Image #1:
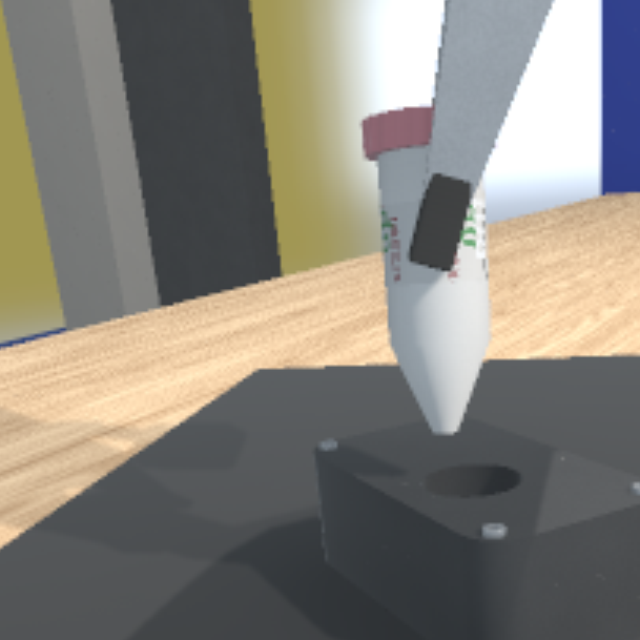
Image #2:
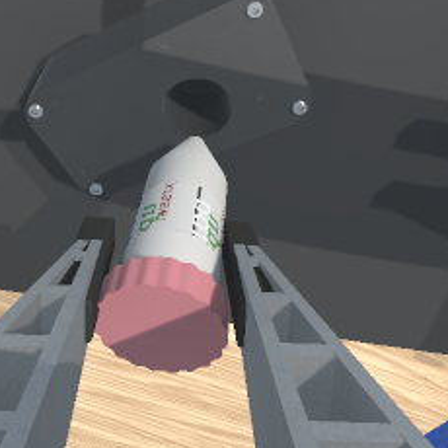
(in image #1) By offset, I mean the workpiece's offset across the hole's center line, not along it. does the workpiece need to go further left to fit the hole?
no

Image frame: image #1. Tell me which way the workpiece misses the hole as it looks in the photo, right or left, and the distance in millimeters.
Left, 5 millimeters

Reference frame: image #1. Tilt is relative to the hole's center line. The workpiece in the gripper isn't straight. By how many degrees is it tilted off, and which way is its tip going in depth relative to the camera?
7°, tip toward the camera

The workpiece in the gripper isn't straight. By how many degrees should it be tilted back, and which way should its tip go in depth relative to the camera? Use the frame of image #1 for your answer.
7°, tip away from the camera

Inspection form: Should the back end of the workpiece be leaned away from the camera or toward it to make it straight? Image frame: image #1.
The back end should be leaned 7° toward the camera.
